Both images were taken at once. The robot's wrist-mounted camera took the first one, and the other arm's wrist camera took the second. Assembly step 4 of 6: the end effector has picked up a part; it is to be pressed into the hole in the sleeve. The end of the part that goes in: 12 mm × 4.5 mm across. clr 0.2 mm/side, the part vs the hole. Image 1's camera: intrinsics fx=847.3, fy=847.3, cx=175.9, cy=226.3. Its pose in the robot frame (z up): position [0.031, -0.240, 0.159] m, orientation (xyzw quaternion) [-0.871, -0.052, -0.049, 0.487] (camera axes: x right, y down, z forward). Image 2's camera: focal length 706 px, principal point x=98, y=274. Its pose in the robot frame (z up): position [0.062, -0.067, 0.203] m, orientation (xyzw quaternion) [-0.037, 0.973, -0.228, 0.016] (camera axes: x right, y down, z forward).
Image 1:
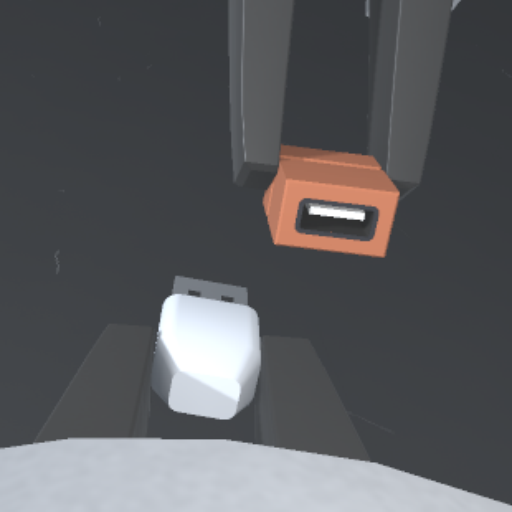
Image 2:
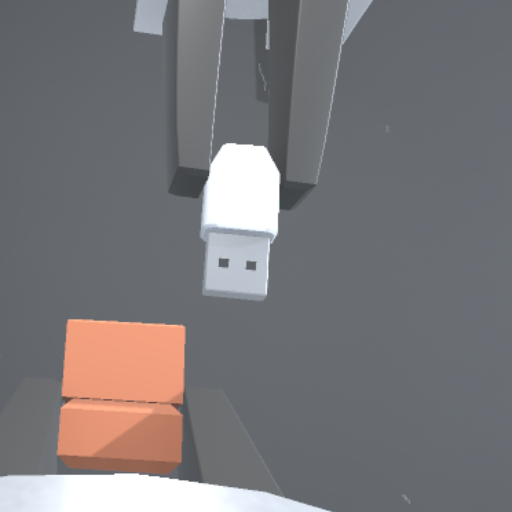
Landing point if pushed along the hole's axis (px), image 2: x=233, y=348
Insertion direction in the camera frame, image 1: [0.00, -0.37, 0.93]
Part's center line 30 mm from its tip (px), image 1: x=204, y=391
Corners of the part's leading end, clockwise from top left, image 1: x=175, y=274, x=247, y=287, x=242, y=311, x=171, y=299
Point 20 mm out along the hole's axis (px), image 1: x=359, y=267
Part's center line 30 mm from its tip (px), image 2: x=242, y=155
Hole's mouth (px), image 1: x=336, y=219
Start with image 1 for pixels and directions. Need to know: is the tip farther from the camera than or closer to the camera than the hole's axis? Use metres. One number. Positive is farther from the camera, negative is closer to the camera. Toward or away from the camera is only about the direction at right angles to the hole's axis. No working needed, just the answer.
0.0027
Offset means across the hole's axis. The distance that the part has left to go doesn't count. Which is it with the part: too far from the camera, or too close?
Too far from the camera, 2.7 mm.
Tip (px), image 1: x=209, y=293
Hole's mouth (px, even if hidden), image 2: x=125, y=329
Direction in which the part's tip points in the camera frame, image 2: [-0.11, 0.95, -0.28]
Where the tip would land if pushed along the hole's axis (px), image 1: x=207, y=267
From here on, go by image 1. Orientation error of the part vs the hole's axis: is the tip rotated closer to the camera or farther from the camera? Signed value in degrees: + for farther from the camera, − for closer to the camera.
1
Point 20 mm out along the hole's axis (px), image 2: x=131, y=222
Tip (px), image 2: x=234, y=295
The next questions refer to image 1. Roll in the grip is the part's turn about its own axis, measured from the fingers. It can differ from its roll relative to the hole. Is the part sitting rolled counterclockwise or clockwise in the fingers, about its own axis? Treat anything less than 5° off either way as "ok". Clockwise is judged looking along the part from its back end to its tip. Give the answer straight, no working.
Clockwise
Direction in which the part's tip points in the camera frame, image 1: [0.06, -0.36, 0.93]
